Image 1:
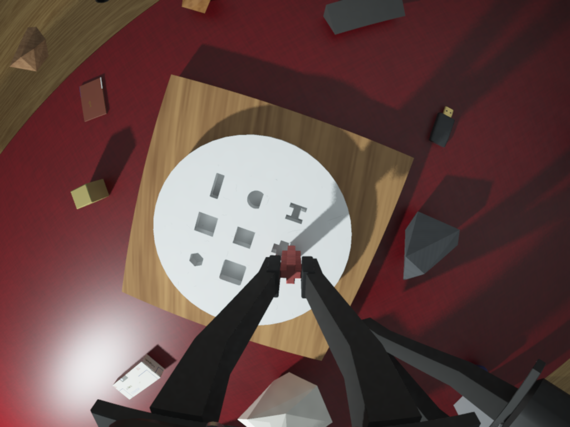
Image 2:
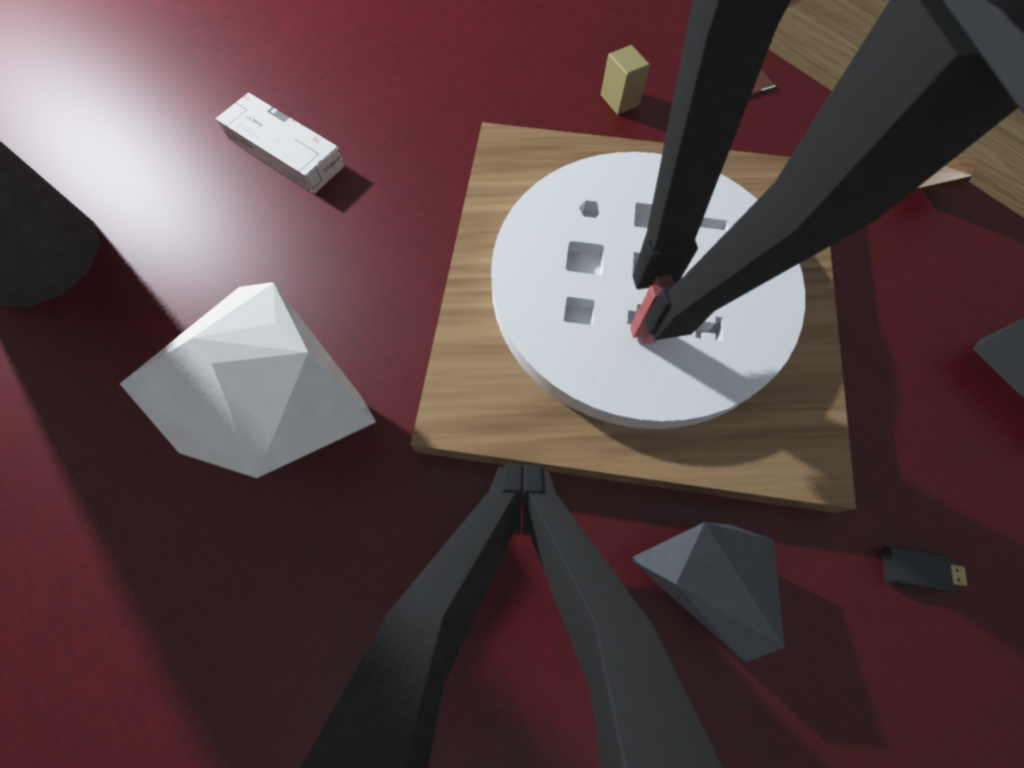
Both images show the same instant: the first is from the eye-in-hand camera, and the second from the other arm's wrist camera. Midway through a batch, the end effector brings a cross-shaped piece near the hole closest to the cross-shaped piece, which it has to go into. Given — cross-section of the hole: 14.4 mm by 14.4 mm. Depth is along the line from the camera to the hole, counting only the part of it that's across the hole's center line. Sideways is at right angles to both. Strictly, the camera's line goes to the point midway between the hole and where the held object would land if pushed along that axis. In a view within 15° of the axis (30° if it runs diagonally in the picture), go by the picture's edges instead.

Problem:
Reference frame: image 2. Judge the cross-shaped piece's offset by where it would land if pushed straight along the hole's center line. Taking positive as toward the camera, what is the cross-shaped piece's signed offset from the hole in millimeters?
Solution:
+6 mm
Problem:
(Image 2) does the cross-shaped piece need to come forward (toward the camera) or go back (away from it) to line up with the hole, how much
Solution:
back, 6 mm
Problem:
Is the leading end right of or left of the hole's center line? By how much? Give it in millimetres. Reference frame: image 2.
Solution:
3 mm right
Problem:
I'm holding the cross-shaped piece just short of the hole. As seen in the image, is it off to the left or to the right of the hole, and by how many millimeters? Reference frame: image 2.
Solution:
To the right, 3 mm
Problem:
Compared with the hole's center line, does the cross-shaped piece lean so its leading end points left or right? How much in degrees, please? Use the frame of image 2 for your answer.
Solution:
0 degrees
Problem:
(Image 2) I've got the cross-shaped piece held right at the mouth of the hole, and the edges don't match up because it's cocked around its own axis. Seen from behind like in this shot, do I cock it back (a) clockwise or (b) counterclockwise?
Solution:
a
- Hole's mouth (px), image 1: [282, 250]
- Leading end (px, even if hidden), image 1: [291, 253]
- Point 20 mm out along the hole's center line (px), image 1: [281, 262]
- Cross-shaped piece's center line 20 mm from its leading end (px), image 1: [291, 265]
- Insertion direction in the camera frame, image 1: [0.03, -0.22, 0.98]
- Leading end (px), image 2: [645, 331]
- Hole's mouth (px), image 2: [643, 319]
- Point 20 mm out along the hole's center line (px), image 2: [656, 295]
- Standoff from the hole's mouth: 1 mm
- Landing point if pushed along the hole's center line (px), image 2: [644, 332]
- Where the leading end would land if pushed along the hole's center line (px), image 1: [291, 253]
